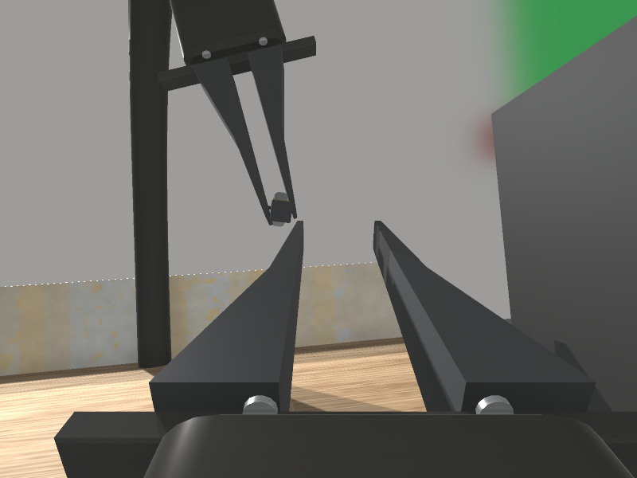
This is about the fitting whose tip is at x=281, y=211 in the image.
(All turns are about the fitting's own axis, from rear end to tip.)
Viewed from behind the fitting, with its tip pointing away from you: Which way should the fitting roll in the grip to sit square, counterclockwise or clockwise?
Clockwise

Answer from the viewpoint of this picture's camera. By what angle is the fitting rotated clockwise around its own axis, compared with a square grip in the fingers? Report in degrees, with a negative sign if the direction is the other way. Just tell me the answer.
22.1

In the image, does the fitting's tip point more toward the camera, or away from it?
Toward

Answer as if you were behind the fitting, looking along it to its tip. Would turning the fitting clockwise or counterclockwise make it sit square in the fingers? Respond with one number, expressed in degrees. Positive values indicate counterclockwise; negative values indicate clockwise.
-22.1
